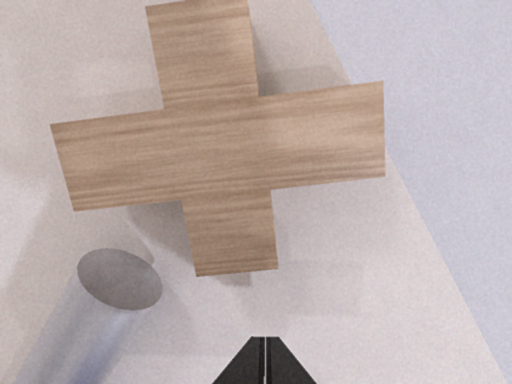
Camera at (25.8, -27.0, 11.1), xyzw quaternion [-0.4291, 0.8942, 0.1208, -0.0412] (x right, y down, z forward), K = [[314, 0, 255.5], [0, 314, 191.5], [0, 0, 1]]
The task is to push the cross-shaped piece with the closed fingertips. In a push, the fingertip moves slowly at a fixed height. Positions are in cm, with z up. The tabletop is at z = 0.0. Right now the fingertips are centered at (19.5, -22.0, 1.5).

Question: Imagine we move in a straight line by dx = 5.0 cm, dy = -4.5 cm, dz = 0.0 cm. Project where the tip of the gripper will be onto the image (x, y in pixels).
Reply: (278, 155)

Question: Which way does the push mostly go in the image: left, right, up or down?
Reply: up

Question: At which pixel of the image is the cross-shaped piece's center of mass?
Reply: (224, 145)

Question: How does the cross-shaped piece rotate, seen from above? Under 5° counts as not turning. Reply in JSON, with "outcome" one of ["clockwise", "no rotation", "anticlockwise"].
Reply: {"outcome": "anticlockwise"}
